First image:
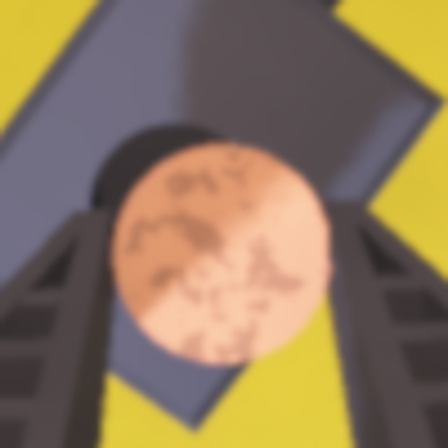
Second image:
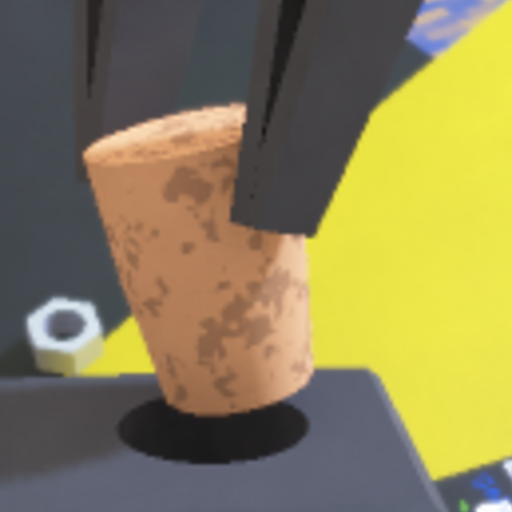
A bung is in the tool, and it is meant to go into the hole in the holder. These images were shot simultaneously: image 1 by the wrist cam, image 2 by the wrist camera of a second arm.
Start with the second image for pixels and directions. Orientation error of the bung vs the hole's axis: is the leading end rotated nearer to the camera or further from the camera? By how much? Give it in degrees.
Further, 4 deg

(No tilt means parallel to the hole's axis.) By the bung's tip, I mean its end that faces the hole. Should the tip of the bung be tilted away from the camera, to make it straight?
No

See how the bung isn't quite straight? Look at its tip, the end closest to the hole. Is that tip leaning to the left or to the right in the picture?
Right

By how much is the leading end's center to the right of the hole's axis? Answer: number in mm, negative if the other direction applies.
2.6

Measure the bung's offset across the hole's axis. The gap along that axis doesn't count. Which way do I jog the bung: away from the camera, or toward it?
toward

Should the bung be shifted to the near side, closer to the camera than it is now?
Yes
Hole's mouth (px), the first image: x=175, y=208
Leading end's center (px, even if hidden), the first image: x=194, y=258
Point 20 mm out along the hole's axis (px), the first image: x=179, y=236
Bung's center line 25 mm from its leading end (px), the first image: x=222, y=254
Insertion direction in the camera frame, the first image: [-0.02, -0.07, 1.00]
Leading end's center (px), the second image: x=238, y=379
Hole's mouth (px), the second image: x=213, y=424
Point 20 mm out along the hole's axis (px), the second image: x=208, y=221
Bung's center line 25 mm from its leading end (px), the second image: x=185, y=137
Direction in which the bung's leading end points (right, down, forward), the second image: [0.22, 0.86, 0.47]
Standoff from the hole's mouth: 2.9 mm
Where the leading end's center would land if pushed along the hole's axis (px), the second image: x=239, y=406
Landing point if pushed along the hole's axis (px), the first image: x=194, y=254
